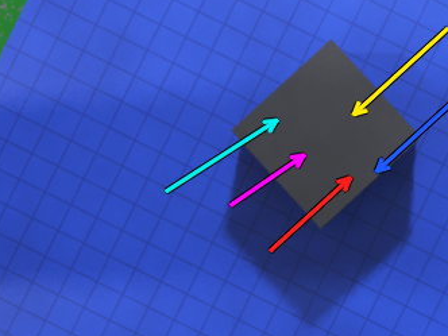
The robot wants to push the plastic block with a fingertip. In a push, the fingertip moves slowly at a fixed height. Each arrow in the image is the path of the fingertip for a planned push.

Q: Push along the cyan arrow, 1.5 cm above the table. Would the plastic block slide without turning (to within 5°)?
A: No
